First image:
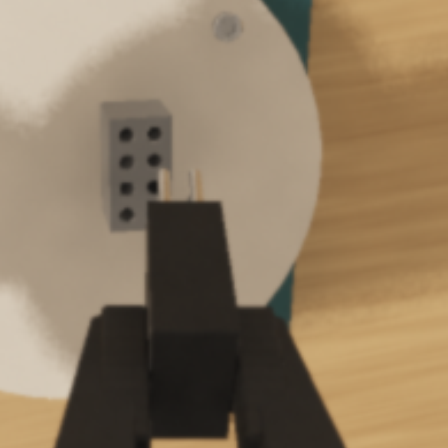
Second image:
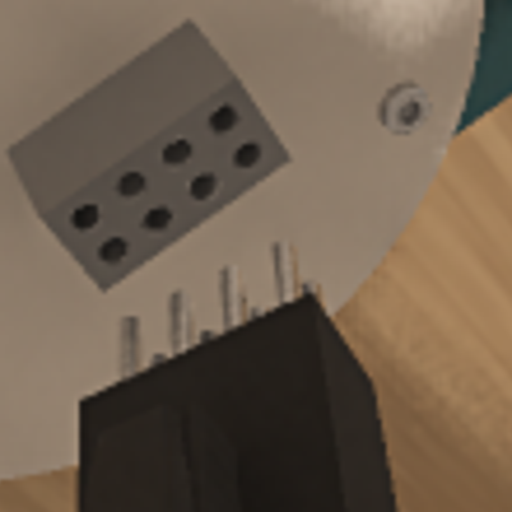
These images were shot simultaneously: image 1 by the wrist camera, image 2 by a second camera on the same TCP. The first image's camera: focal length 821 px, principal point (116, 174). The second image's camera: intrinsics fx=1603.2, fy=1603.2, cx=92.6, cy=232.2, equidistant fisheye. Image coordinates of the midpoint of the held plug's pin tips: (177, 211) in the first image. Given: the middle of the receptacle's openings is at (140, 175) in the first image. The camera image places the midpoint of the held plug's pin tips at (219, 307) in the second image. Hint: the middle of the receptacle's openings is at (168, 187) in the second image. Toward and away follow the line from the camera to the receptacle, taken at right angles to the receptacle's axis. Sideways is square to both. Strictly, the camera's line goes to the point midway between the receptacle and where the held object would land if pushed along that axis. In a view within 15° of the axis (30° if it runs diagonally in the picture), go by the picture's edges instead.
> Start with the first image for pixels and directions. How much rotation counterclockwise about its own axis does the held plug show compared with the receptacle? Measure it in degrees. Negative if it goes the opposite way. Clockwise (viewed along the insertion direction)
0

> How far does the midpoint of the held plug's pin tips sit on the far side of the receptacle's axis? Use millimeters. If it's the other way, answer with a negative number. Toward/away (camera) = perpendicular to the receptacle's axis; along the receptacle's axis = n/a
3.7

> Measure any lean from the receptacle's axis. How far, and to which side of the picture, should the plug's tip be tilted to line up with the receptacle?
15° to the left

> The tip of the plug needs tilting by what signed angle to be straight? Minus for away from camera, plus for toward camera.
-10°

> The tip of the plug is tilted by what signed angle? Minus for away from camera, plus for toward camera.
+10°
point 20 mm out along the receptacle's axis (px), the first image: (163, 217)
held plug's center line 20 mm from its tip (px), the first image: (184, 293)
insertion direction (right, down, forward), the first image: [-0.15, -0.33, 0.93]
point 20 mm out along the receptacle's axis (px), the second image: (250, 316)
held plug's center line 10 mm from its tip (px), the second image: (226, 382)
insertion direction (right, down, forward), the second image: [-0.30, -0.55, 0.78]
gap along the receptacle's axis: 12.8 mm
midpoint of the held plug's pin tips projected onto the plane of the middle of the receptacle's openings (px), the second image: (170, 227)
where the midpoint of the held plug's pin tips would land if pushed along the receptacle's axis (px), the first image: (162, 184)
